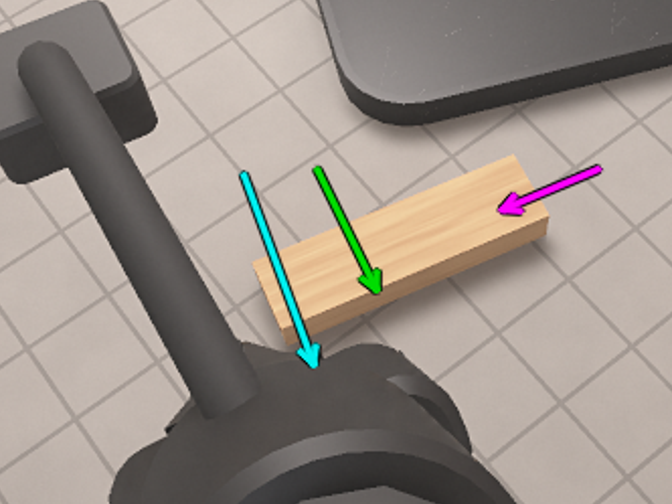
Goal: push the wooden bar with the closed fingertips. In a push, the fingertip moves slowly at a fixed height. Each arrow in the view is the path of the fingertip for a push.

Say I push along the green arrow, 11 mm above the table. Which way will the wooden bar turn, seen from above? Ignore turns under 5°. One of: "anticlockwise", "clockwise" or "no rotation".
anticlockwise
